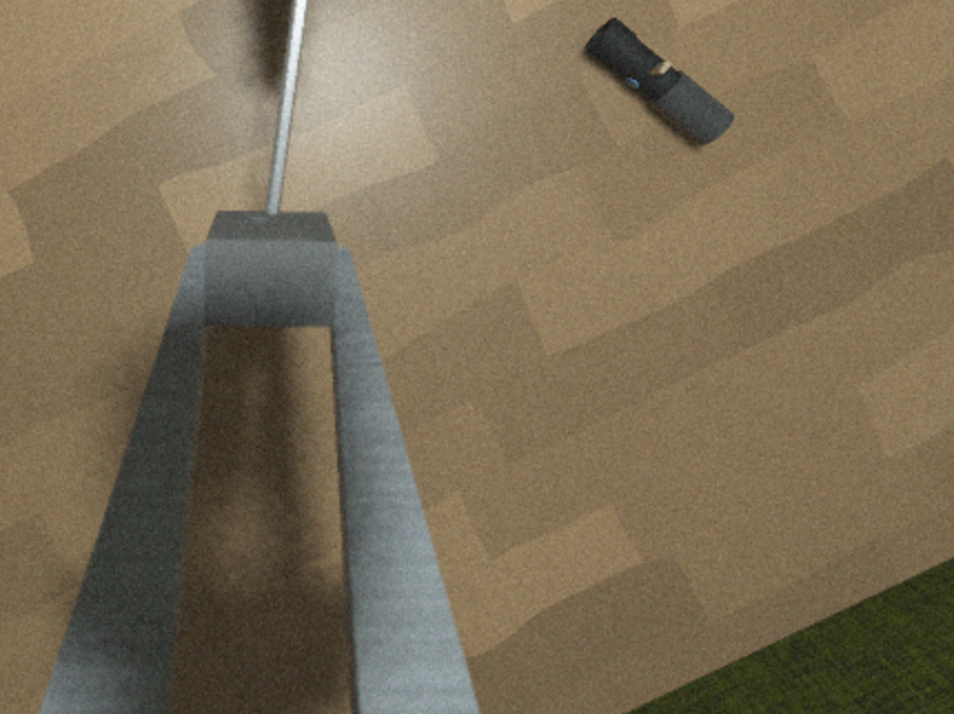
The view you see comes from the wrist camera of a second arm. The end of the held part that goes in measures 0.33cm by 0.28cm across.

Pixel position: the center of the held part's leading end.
(272, 213)

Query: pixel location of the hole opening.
(259, 219)

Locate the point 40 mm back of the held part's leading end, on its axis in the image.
(298, 19)

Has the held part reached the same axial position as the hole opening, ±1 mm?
Yes

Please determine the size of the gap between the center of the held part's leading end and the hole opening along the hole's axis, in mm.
0.3 mm

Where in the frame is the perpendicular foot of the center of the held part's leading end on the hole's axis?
(259, 217)

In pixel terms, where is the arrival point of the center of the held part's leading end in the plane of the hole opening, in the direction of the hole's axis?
(272, 215)

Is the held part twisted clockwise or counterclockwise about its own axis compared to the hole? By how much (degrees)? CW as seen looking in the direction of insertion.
Hard to tell from this view: somewhere between 51.0 degrees clockwise and 15.0 degrees counterclockwise. I'd look again from closer, or from another side.

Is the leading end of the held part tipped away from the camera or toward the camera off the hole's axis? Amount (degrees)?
Toward, 2.2 degrees

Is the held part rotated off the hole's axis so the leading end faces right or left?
Left
